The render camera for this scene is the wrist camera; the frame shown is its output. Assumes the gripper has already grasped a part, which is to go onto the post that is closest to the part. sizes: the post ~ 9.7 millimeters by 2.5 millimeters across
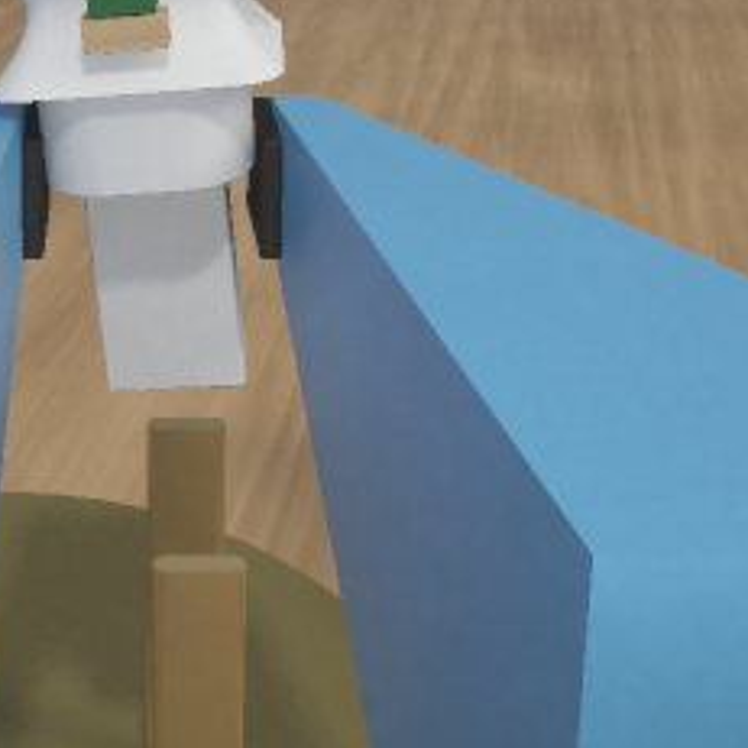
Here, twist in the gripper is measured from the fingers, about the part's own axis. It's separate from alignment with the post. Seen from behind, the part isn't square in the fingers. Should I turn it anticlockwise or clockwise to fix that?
anticlockwise

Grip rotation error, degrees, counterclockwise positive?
-6°

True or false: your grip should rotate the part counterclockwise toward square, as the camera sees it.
True

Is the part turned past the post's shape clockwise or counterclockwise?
clockwise

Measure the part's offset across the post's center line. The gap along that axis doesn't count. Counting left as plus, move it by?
-2.5 mm

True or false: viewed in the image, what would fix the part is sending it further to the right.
True

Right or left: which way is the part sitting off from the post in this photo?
left

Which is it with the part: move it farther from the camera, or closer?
Move it closer to the camera, 1.8 mm.

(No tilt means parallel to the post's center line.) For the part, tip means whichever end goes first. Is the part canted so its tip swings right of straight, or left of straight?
Right

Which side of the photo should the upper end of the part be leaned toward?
The right.

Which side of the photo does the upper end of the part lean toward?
The left.
